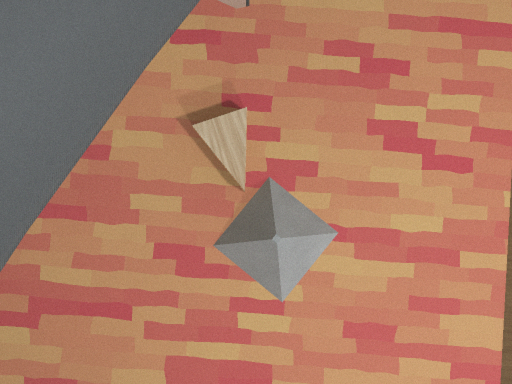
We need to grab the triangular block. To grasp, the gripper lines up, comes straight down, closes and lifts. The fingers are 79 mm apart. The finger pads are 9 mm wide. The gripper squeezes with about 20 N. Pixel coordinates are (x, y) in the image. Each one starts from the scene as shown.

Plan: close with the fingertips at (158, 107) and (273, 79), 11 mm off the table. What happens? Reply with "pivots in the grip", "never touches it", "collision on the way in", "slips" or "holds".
never touches it

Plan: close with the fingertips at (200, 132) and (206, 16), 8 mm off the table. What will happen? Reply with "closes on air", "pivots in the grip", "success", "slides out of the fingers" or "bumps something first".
bumps something first

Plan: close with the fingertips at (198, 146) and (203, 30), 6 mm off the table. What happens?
A finger catches its edge, and pushes it aside.
